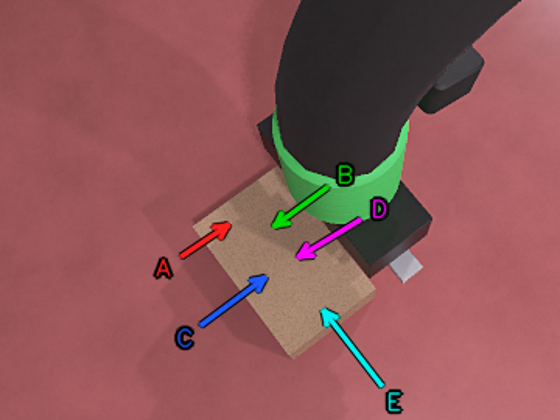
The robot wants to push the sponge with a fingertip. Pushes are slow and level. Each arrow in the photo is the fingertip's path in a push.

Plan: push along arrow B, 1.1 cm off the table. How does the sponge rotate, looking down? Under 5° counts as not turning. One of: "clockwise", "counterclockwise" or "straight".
counterclockwise
